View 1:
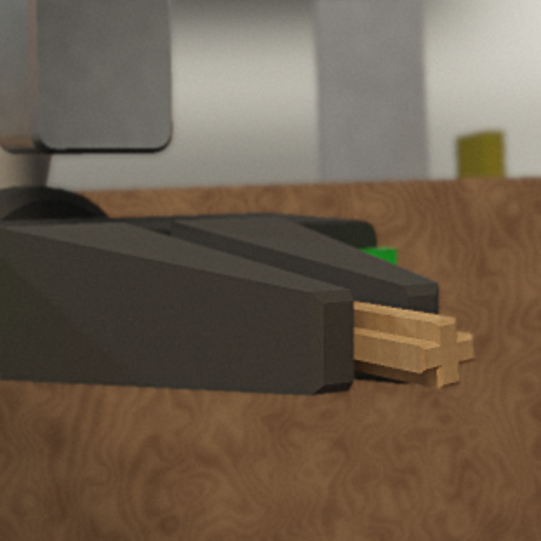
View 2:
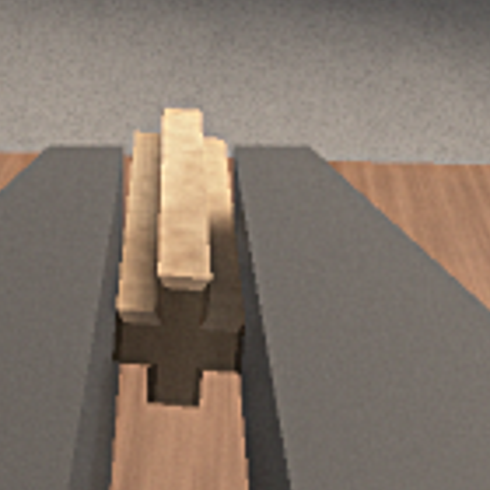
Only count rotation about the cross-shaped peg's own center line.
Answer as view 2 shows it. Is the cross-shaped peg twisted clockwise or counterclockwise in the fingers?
Clockwise
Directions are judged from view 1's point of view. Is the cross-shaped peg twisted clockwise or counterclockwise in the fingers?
Counterclockwise
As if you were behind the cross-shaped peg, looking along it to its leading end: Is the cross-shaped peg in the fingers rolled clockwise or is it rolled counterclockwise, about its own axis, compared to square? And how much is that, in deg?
Clockwise, 5°
